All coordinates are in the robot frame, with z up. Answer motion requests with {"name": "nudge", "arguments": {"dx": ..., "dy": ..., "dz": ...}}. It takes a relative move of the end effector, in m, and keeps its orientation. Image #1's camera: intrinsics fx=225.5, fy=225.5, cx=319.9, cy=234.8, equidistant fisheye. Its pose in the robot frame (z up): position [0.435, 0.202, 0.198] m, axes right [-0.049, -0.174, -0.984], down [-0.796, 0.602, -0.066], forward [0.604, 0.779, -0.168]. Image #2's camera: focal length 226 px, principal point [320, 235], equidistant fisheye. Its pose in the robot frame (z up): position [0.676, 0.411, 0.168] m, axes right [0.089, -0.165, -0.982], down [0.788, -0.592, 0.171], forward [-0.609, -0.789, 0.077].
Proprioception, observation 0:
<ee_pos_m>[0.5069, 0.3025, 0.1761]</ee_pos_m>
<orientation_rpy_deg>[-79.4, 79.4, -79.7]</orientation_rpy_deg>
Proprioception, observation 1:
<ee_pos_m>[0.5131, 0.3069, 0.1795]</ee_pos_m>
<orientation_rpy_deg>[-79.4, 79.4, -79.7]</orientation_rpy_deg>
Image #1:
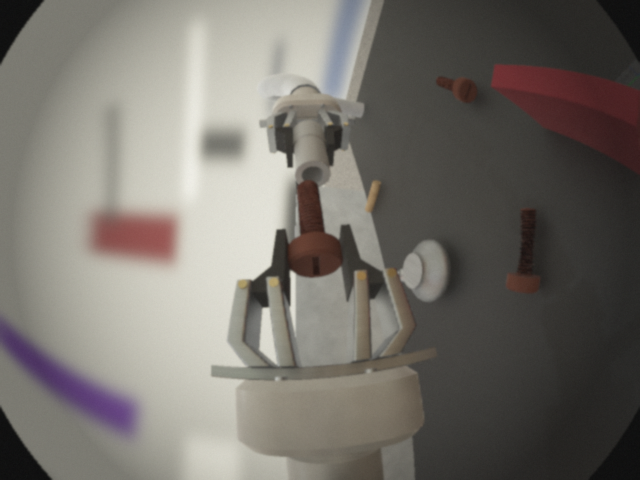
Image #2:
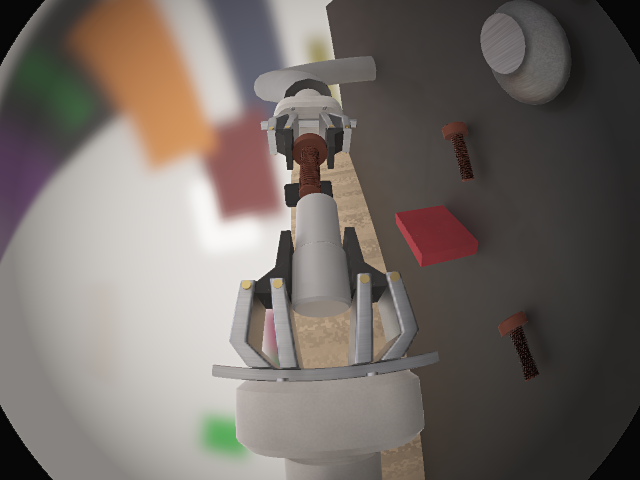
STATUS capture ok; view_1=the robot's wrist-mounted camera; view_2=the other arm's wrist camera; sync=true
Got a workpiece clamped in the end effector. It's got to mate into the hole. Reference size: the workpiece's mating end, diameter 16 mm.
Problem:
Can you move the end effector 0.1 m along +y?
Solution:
{"name": "nudge", "arguments": {"dx": 0.0000, "dy": 0.1000, "dz": 0.0000}}
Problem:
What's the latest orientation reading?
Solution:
[-79.4, 79.4, -79.7]
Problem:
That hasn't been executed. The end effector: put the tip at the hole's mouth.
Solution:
{"name": "nudge", "arguments": {"dx": 0.0105, "dy": -0.0039, "dz": -0.0033}}
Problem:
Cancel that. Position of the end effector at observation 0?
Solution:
[0.5069, 0.3025, 0.1761]
